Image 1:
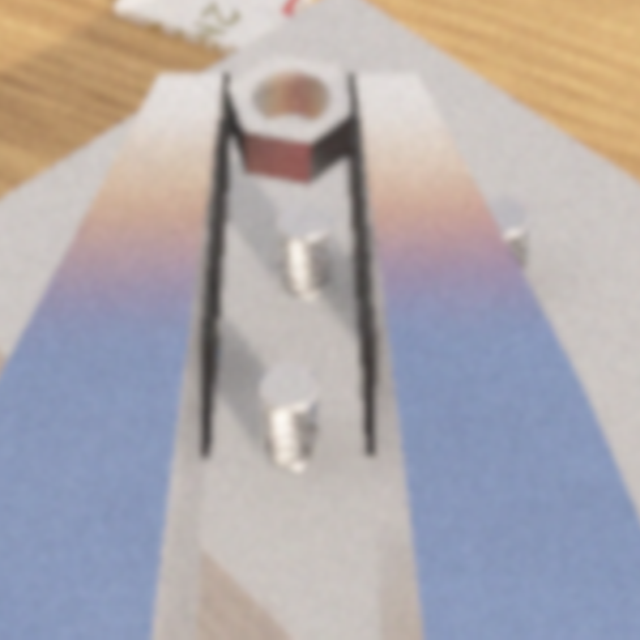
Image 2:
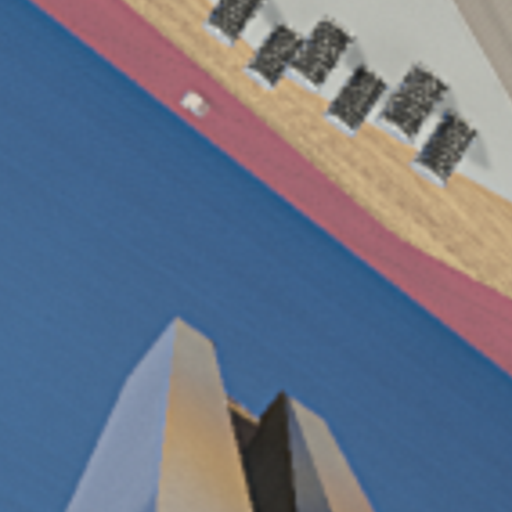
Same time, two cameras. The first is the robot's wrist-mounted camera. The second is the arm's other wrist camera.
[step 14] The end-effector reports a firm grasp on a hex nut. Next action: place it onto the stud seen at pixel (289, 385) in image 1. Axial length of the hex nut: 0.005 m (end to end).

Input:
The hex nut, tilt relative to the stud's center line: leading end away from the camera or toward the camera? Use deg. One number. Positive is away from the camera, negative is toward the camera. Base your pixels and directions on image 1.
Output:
-1
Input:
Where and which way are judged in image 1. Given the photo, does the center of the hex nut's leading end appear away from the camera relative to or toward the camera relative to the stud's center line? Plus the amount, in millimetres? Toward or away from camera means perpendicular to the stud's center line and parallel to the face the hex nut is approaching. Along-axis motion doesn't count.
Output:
toward, 7.0 mm
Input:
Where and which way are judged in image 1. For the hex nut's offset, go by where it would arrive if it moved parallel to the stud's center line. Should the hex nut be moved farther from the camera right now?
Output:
Yes
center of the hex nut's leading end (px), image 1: [291, 143]
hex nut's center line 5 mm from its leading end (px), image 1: [291, 98]
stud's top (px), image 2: [392, 132]
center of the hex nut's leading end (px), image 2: [229, 398]
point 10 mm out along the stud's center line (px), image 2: [349, 196]
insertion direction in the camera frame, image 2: [0.57, -0.80, 0.17]
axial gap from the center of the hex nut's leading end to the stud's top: 38.9 mm
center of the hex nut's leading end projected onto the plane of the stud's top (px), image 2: [410, 133]
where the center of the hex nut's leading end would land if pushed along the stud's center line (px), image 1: [288, 445]
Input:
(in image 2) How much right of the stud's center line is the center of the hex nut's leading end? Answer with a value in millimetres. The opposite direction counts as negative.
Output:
1.9
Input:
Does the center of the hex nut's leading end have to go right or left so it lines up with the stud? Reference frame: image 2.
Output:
left
